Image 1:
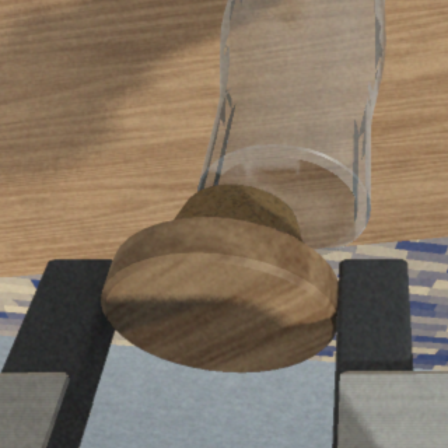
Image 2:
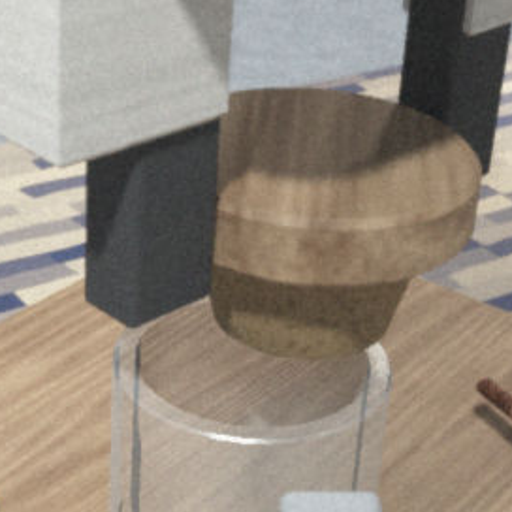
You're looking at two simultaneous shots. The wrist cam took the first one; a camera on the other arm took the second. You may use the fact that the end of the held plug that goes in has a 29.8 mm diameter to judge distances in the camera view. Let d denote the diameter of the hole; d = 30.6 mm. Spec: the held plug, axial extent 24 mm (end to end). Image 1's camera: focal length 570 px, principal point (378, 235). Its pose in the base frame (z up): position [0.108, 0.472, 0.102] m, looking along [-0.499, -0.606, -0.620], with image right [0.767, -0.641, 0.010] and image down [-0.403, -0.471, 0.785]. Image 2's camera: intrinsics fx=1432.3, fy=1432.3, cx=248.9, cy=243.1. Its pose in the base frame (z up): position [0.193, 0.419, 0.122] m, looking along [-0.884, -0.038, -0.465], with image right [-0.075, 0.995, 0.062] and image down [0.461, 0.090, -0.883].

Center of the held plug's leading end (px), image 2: (300, 312)
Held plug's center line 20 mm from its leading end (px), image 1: (226, 306)

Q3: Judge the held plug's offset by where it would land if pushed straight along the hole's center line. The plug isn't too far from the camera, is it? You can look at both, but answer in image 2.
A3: Yes, it is.

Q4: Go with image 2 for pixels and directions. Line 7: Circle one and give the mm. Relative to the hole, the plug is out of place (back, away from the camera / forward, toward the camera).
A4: Back, away from the camera, 6.6 mm

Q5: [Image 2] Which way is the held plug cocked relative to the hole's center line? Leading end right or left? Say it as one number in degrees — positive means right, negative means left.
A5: 0
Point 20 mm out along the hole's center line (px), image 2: (263, 221)
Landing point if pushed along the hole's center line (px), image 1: (243, 209)
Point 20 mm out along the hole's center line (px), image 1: (275, 289)
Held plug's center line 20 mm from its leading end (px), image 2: (313, 176)
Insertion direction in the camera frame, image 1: [-0.01, -0.78, 0.62]
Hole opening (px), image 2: (252, 358)
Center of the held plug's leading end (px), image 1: (241, 223)
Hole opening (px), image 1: (285, 209)
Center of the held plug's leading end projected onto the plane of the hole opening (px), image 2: (298, 336)
